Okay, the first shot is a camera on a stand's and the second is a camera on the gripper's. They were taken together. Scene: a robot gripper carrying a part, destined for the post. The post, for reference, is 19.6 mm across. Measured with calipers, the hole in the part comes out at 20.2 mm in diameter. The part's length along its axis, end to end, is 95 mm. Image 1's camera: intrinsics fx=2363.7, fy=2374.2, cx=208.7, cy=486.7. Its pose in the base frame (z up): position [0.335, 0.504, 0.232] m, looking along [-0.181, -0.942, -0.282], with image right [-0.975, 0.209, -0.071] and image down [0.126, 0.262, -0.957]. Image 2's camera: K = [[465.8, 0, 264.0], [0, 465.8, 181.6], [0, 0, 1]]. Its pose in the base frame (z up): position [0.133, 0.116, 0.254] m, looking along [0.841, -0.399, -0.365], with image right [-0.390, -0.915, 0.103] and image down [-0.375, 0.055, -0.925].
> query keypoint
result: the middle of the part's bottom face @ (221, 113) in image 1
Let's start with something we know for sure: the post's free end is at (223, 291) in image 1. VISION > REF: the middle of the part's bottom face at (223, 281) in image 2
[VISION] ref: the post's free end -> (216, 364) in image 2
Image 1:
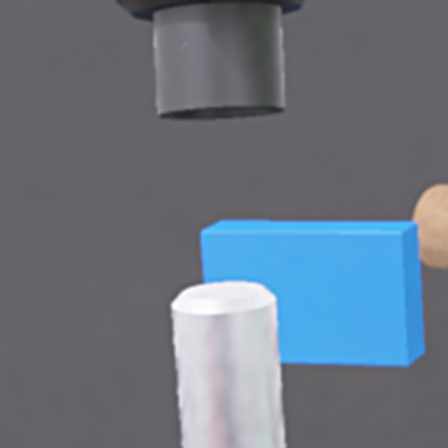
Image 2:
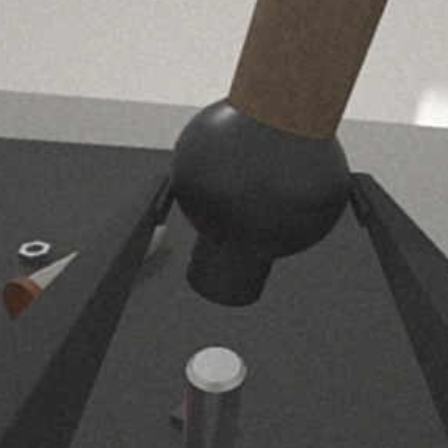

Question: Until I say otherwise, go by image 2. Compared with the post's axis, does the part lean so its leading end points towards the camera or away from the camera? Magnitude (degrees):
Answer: towards, 1°
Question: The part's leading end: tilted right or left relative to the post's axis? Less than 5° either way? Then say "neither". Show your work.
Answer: Leading end at (223, 281)
50 mm back along its center line: (277, 126)
If it were straight, that would be at (237, 118)
The difference has a component of 41.0 px right
At about 3.82 px/mm, that's 41.0 / 3.82 = 10.7 mm
Its back end leans asin(10.7 / 50) = 12° that way, so its leading end points left
Answer: left
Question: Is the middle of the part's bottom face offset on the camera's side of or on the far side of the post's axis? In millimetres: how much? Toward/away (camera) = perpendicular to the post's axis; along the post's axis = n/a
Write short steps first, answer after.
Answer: Image 2: leading end at (223, 281), post at (216, 364)
Image 1: leading end at (221, 113), post at (223, 291)
Let g be the gap along the axis, d the offset away from image 2's camera, and s the offset to the right in image 2
s ≈ 0.0 mm
In image 2 it looks 22.9 mm out along the axis: 0.73 g + 0.68 d = 22.9
In image 1 it looks 2.1 mm across the axis (right is positive): -0.99 d + 0.17 s = 2.1
Solving: g = 33.3 mm, d = -2.1 mm
Answer: camera's side, 2.1 mm
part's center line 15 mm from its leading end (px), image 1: (217, 31)
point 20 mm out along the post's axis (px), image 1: (215, 186)
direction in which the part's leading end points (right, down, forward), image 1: [0.05, 1.00, 0.07]
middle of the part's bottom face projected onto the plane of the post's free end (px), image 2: (216, 368)
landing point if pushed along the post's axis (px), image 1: (234, 290)
